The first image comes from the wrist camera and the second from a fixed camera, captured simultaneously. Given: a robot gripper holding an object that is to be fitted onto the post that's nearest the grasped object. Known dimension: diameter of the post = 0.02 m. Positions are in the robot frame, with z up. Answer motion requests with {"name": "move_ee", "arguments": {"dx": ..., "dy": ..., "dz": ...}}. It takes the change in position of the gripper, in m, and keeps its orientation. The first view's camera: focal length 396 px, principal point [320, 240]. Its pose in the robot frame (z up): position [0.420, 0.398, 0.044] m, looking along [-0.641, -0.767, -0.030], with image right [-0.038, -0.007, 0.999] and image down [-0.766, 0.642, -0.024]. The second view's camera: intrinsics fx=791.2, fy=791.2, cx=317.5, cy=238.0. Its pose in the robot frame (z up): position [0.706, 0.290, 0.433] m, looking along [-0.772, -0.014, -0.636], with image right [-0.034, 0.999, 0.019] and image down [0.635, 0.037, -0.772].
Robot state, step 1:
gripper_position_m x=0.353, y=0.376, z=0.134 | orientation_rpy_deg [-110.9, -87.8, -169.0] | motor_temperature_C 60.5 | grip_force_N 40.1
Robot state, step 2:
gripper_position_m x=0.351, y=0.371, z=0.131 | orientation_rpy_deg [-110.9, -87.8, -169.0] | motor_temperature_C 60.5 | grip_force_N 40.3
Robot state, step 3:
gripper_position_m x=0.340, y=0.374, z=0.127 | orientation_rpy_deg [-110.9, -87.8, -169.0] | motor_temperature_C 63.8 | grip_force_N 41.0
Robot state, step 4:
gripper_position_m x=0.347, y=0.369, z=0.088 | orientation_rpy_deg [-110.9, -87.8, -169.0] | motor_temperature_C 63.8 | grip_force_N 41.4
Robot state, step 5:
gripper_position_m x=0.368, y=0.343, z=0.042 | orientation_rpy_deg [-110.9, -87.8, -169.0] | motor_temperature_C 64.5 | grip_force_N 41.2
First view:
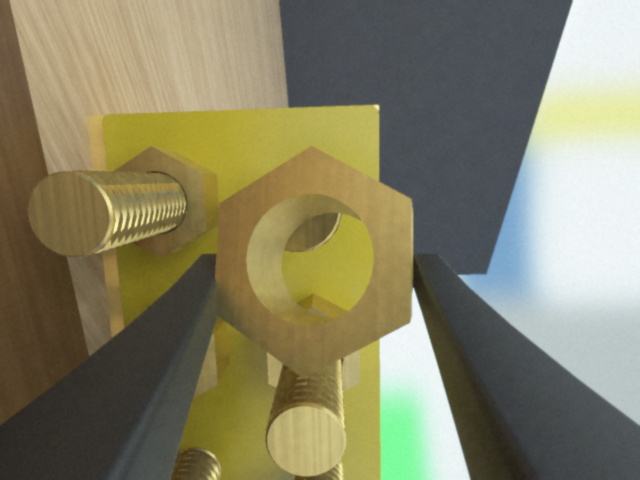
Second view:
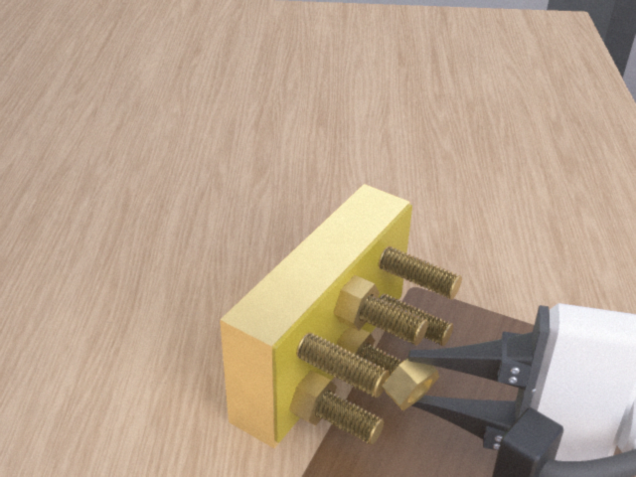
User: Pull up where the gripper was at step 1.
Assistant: x=0.353, y=0.376, z=0.134
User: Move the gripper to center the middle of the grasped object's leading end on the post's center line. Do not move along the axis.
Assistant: {"name": "move_ee", "arguments": {"dx": 0.009, "dy": -0.006, "dz": -0.007}}
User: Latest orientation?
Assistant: [-110.9, -87.8, -169.0]
